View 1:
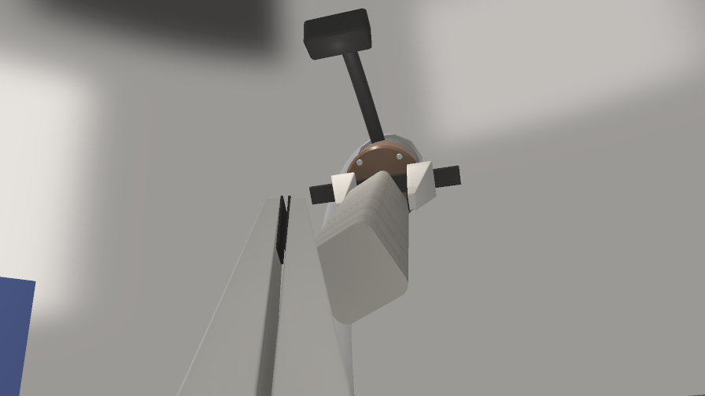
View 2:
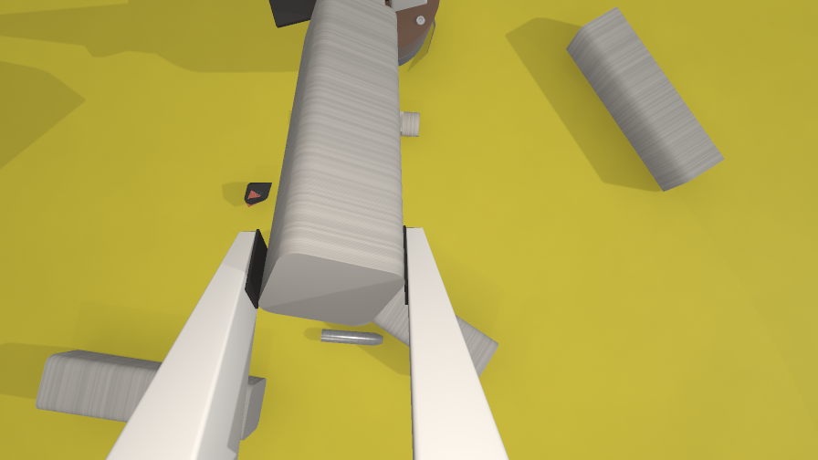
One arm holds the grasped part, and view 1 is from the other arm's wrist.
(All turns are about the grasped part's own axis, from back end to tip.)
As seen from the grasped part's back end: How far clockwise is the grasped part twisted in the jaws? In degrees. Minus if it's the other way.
25

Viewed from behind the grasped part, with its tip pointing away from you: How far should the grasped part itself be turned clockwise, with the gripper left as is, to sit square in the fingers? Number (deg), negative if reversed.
-25
